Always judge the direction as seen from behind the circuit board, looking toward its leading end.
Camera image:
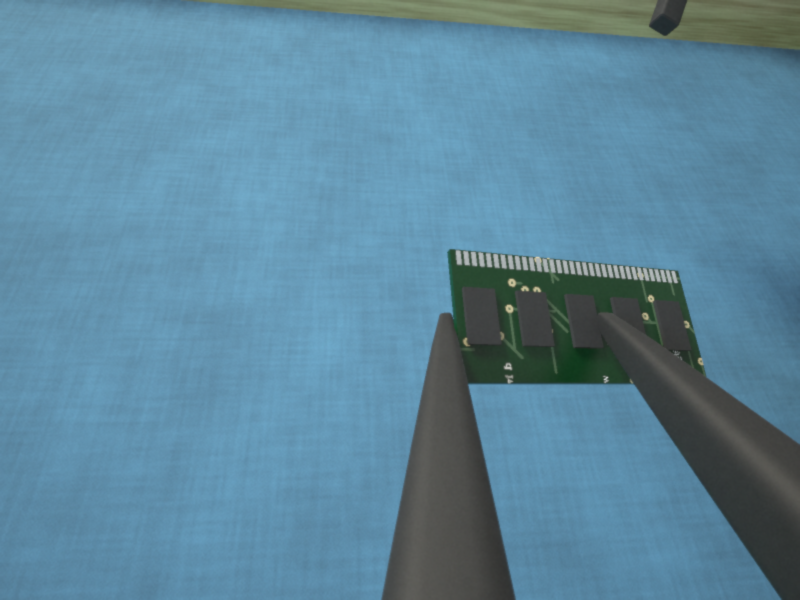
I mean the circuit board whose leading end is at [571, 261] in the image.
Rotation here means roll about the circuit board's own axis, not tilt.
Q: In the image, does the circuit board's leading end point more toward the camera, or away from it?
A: away

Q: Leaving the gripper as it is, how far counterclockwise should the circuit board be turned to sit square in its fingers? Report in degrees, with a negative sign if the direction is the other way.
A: 17.8
